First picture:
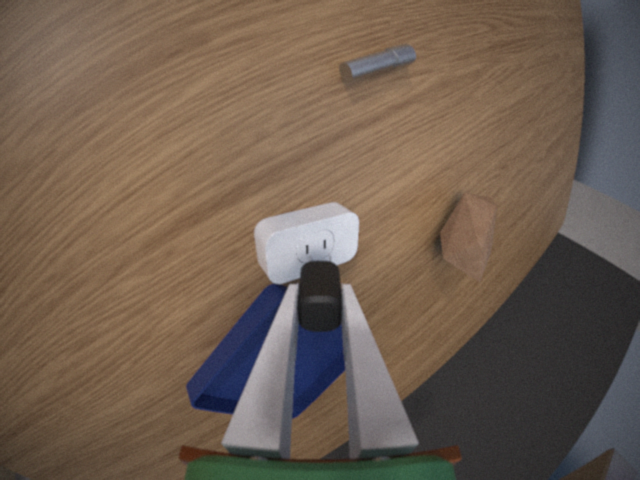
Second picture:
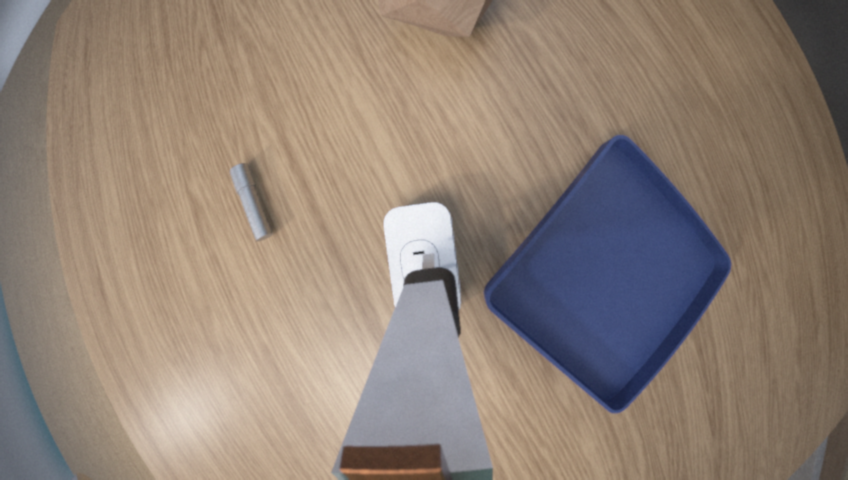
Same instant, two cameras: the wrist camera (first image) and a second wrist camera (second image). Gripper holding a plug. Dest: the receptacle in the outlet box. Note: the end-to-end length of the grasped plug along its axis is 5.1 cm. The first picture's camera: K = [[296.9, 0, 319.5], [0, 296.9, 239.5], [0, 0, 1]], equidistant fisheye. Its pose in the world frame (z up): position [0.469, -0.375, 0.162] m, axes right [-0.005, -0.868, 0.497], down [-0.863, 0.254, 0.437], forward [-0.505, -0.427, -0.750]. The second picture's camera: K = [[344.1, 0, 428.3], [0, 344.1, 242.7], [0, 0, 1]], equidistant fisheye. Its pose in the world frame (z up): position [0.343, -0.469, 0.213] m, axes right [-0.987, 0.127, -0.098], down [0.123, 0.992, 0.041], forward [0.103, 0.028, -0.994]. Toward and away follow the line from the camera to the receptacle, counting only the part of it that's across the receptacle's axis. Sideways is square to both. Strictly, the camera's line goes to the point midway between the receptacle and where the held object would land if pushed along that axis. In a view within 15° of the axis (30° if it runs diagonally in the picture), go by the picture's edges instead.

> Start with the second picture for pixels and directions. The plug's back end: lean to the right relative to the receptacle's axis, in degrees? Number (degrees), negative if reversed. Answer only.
5
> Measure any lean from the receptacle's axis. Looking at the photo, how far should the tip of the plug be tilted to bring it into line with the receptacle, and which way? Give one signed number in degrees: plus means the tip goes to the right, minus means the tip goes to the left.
5°
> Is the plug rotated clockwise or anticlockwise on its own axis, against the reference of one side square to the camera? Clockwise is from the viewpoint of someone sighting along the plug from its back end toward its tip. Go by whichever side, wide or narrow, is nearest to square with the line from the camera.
anticlockwise
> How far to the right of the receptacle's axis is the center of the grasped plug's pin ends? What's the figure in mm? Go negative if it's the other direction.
6.3
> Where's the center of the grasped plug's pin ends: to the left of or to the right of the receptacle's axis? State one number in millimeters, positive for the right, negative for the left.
6.3
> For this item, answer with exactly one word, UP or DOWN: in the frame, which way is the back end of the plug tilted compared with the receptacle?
DOWN
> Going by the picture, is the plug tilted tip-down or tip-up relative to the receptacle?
tip-up
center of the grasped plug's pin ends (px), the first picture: (320, 259)
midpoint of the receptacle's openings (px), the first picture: (316, 246)
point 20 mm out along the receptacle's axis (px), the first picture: (332, 262)
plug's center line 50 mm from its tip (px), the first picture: (320, 316)
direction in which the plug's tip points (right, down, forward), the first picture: [0.00, -0.52, 0.85]
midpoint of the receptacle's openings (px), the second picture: (420, 264)
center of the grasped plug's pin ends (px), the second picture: (430, 264)
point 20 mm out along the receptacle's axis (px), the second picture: (415, 268)
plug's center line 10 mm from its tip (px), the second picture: (430, 275)
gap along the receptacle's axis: 5.4 mm
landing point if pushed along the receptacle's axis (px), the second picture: (431, 263)
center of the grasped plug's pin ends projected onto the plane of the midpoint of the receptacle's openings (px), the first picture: (315, 255)
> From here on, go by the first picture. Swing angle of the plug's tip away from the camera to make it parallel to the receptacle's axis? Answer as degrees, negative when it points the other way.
-18
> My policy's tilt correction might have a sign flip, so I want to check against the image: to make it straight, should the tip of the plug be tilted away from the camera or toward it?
The tip should be tilted toward the camera.
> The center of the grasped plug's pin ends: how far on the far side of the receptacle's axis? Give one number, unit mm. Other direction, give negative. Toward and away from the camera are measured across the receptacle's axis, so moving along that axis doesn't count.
4.9
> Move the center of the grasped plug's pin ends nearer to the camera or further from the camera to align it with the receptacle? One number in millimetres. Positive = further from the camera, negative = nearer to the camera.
-4.9
